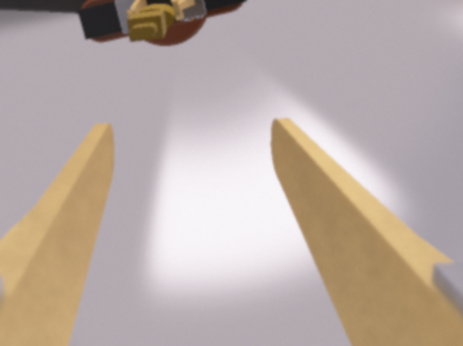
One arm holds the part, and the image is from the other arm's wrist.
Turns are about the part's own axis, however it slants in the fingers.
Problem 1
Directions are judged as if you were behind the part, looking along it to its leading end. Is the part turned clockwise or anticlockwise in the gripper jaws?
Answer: anticlockwise
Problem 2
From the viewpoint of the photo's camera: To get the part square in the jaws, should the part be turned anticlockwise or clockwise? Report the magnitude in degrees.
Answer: anticlockwise, 6°
